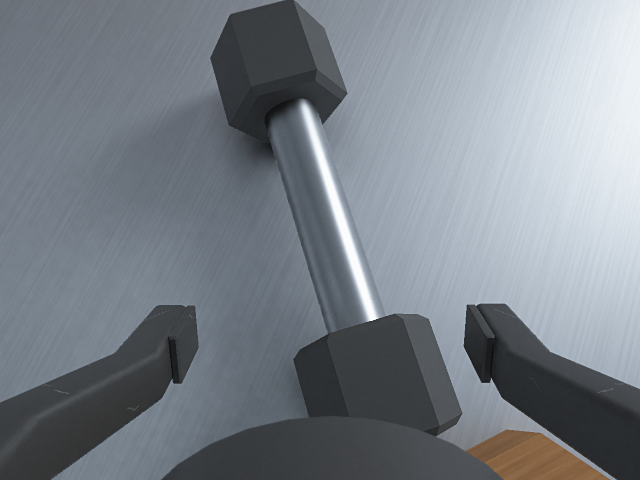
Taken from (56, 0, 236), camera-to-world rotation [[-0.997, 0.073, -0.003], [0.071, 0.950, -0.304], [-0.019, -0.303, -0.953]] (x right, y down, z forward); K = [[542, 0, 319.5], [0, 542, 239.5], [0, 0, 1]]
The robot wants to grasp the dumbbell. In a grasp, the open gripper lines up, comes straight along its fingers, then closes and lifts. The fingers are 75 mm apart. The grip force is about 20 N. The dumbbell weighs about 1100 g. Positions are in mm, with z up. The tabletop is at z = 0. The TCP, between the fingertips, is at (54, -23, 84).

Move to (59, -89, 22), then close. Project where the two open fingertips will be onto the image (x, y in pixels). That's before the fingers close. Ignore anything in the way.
(218, 193) and (394, 192)

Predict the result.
It swings in the fingers, since they grip too far from its center of mass.

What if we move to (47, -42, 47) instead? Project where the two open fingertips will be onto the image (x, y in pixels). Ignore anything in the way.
(240, 286) and (451, 285)
